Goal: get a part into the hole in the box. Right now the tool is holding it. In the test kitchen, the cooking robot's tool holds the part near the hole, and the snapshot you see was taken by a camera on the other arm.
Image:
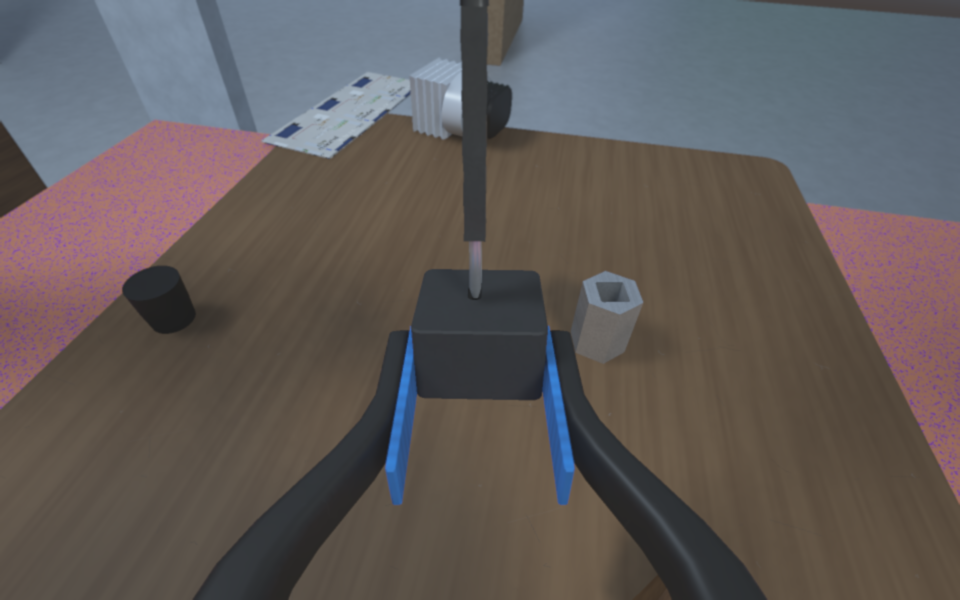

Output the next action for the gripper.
Shift the part 2.6 mm away from the viewer. Then slide it straight in.
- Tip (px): (475, 294)
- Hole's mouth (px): (474, 292)
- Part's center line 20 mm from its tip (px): (475, 195)
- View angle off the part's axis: 58 deg
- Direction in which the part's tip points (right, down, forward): [0.00, 0.84, 0.54]
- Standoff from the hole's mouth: 1.1 mm
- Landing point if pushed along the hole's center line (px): (475, 299)
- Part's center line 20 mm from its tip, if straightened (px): (475, 195)
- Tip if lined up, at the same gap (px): (474, 287)
